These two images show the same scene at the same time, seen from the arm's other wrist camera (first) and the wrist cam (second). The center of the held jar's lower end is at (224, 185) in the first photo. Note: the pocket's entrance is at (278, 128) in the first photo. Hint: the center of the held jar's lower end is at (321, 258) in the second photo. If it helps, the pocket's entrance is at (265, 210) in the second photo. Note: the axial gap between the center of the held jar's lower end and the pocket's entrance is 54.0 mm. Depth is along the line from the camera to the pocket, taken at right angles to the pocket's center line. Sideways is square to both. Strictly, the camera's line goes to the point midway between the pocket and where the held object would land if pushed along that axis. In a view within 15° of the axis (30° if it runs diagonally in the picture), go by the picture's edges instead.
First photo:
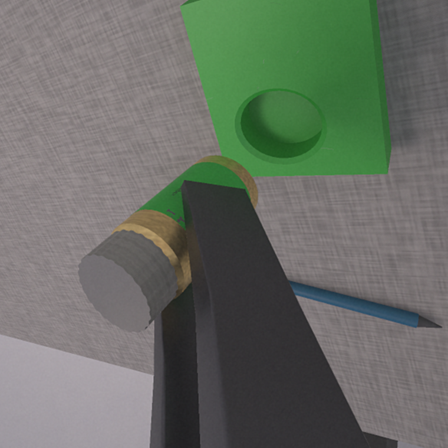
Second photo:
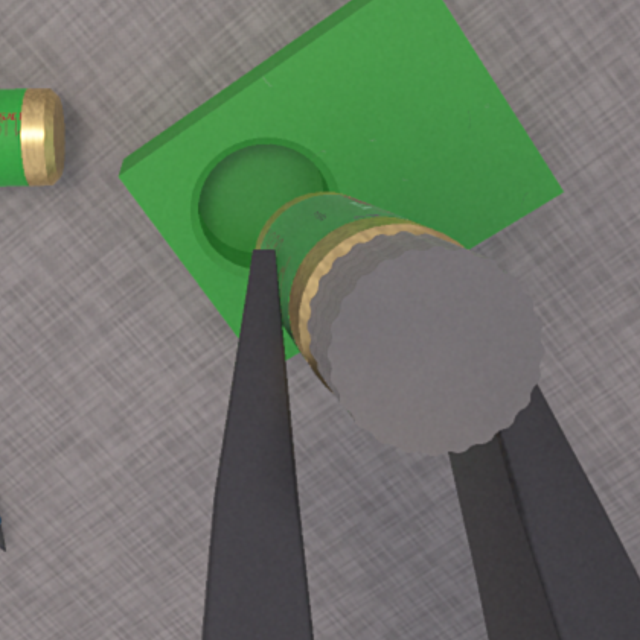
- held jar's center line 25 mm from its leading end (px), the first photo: (185, 223)
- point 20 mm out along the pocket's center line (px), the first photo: (265, 152)
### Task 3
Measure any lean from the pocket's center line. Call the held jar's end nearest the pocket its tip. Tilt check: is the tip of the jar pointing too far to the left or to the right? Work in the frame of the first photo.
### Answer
right
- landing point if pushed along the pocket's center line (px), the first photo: (267, 112)
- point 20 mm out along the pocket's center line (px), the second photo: (273, 236)
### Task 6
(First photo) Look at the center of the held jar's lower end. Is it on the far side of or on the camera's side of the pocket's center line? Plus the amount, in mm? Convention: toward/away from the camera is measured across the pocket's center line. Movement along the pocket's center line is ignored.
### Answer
4.8 mm to the camera's side
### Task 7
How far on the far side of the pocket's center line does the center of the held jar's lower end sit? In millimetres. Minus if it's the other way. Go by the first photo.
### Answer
-4.8
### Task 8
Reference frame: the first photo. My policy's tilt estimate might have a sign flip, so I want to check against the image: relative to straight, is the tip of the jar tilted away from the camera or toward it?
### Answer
The tip is tilted away from the camera.
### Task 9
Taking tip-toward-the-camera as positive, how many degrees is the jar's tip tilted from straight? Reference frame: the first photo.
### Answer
-3 degrees
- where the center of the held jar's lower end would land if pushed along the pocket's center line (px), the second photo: (285, 182)
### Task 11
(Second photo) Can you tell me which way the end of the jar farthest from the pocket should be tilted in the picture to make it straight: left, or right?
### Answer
Left
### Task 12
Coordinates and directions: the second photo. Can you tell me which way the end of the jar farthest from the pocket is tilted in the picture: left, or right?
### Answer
Right
